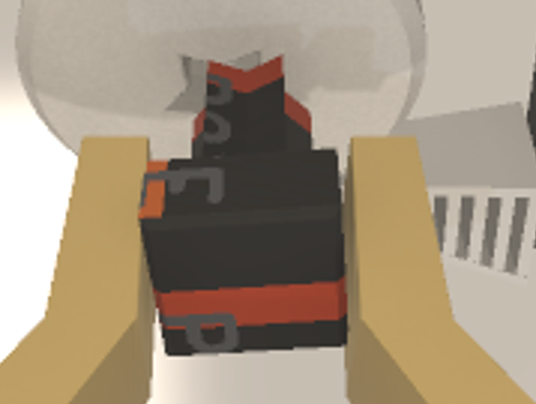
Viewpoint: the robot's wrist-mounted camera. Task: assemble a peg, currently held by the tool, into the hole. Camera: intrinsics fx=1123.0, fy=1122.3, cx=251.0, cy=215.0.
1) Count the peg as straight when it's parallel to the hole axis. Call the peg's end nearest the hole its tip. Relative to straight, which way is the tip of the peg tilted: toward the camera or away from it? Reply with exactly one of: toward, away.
away

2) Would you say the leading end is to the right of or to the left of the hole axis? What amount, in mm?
3 mm right

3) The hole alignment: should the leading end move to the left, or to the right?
left
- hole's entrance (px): (224, 94)
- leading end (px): (250, 99)
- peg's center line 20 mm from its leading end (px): (249, 195)
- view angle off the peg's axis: 34°
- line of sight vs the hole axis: 43°
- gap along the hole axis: 1 mm
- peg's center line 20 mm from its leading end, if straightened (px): (249, 214)
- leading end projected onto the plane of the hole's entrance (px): (250, 93)
